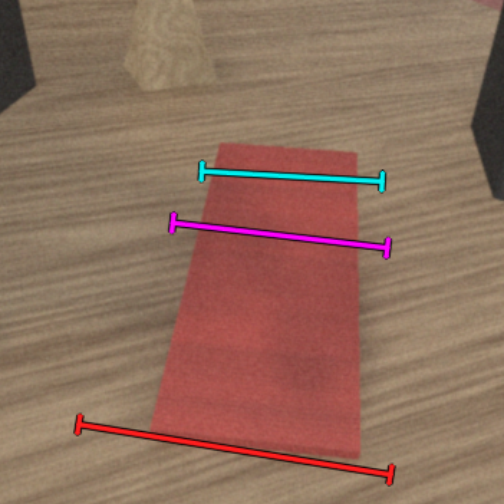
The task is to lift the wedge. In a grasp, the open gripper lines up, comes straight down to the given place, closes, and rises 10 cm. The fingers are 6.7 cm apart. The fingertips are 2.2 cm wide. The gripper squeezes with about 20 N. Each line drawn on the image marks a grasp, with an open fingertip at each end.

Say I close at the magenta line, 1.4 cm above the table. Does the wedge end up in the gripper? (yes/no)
yes
